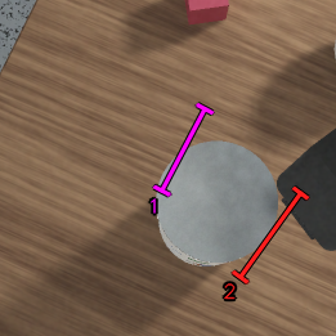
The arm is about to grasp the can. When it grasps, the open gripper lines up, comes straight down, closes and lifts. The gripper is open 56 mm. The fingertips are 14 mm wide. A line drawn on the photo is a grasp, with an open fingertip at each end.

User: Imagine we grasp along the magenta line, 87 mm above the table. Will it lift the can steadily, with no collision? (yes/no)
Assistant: no
